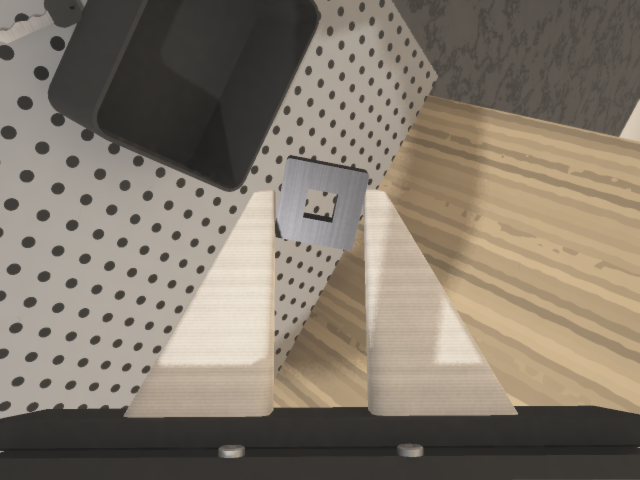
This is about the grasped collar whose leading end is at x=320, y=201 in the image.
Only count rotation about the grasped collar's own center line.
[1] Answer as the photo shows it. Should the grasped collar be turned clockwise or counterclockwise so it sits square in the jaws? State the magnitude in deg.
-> Counterclockwise, 11°
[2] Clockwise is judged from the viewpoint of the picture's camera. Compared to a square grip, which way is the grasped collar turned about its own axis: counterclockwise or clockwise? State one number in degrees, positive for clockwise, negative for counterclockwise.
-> 11
